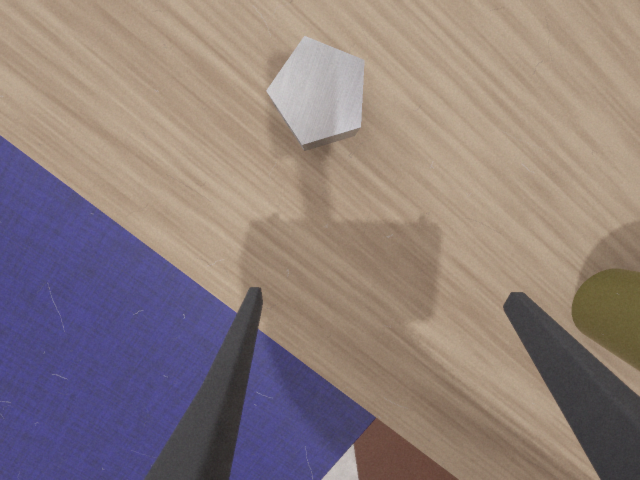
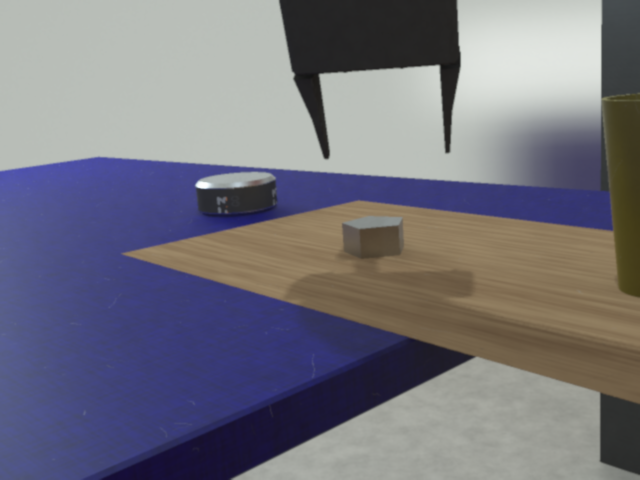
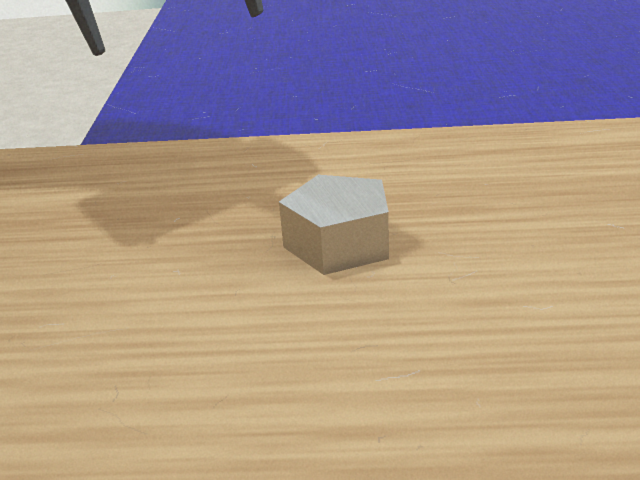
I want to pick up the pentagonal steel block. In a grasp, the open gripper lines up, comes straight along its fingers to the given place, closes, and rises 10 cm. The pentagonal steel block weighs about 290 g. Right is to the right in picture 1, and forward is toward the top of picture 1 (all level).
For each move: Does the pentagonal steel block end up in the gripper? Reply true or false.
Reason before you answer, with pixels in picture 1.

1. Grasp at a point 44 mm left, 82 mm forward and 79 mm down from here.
Open fingertips: (202, 95) and (346, 98)
Their height above the table: 7 mm
Way in: a finger hits the pentagonal steel block at (350, 112).
Answer: false
